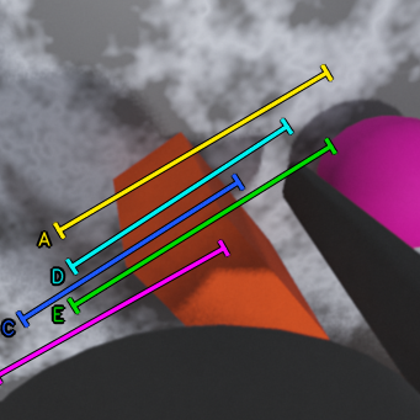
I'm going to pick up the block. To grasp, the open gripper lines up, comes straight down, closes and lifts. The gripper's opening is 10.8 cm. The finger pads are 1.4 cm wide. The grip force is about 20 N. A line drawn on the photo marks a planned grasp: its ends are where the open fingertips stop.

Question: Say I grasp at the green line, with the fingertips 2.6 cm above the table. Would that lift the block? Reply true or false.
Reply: true
